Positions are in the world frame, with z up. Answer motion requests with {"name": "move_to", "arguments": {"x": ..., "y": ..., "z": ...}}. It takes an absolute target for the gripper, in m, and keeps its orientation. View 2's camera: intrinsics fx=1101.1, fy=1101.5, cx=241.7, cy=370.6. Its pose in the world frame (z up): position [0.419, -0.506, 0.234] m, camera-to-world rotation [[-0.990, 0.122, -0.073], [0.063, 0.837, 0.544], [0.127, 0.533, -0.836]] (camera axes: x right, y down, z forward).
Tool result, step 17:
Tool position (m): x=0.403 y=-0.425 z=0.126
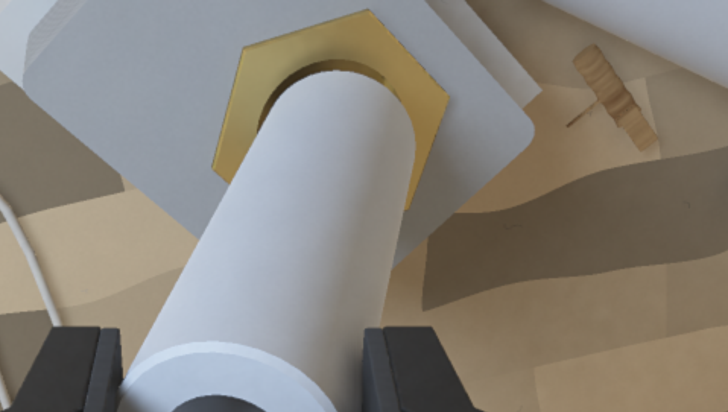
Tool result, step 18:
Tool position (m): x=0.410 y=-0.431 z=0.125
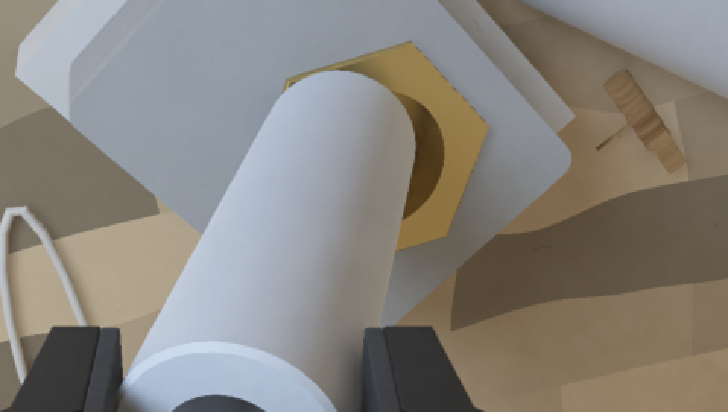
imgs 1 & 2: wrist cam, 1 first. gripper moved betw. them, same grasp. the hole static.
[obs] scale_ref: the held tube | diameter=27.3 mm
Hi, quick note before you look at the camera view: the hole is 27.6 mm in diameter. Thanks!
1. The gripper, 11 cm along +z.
{"name": "move_to", "arguments": {"x": 0.410, "y": -0.431, "z": 0.235}}
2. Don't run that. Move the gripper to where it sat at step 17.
{"name": "move_to", "arguments": {"x": 0.403, "y": -0.425, "z": 0.126}}
